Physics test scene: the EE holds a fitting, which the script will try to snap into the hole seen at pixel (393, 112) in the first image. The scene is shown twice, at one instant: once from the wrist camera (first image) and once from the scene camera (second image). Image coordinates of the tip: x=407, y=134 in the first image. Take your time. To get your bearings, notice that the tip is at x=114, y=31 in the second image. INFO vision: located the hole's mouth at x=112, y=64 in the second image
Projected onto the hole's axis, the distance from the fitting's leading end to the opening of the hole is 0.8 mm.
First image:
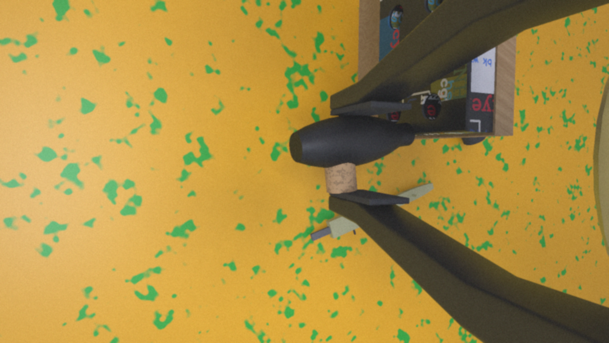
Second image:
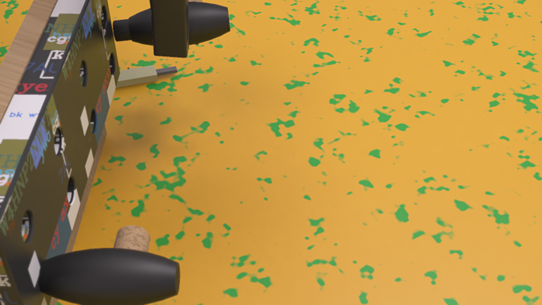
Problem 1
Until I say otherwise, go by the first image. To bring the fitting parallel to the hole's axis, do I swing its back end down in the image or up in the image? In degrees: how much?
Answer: 7° up
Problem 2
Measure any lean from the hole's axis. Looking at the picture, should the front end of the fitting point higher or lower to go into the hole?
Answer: lower
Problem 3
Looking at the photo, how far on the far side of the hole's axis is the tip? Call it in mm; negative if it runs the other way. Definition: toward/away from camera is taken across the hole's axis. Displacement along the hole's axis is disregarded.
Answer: -13.5
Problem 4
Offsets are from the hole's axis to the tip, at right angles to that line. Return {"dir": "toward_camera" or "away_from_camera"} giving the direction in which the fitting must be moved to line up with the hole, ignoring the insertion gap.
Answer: {"dir": "away_from_camera"}
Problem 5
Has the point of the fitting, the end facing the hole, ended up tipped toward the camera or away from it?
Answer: Away from it
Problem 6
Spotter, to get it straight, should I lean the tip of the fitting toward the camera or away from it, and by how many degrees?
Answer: Toward the camera, 4°
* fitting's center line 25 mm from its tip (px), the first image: x=364, y=139
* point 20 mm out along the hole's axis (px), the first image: x=358, y=109
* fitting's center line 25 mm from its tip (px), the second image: x=163, y=26
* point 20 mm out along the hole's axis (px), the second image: x=151, y=64
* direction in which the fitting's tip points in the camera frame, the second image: [-0.99, 0.11, -0.03]
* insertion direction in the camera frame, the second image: [-1.00, -0.01, 0.02]
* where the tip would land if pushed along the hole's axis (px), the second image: x=113, y=31
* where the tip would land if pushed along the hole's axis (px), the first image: x=408, y=134
